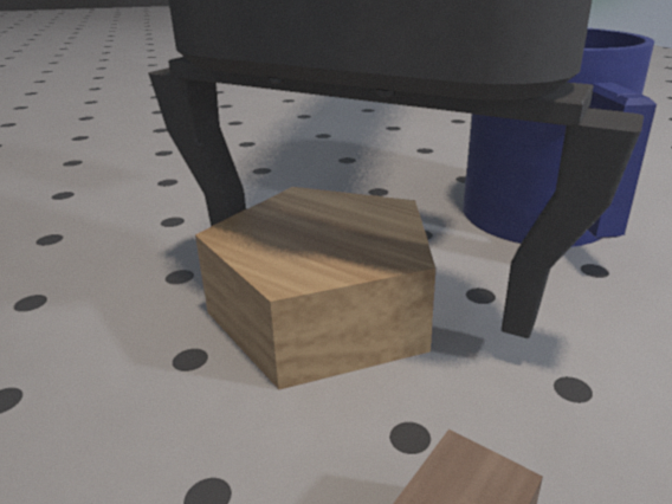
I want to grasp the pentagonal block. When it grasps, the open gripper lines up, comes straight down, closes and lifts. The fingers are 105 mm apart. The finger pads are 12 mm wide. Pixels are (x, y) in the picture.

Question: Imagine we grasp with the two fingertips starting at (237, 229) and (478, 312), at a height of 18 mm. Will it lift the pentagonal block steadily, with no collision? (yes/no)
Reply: yes
